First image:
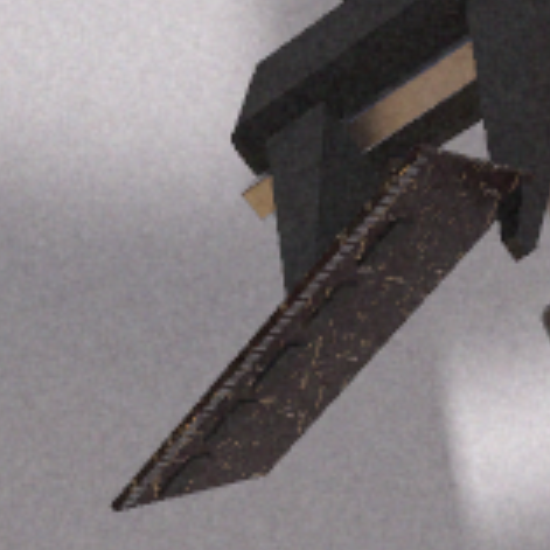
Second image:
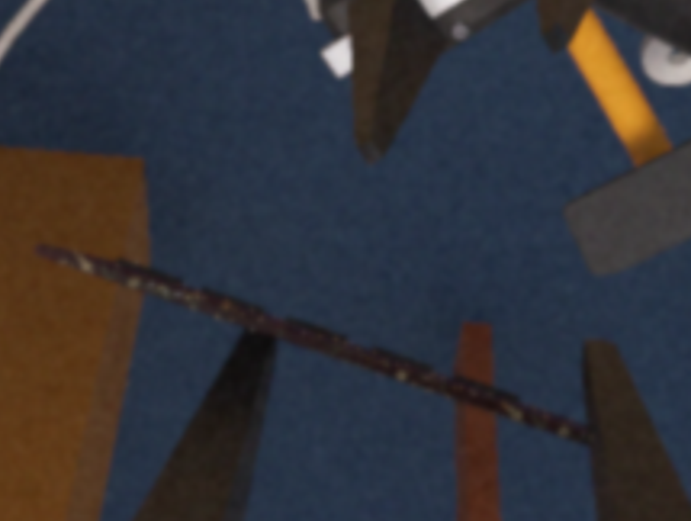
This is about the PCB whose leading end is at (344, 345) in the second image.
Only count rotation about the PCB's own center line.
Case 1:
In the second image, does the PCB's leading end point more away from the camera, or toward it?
away

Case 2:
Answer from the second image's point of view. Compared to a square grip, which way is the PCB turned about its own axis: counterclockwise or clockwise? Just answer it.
clockwise

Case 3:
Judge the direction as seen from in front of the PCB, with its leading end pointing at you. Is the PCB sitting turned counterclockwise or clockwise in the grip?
counterclockwise

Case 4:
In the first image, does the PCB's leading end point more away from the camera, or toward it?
toward
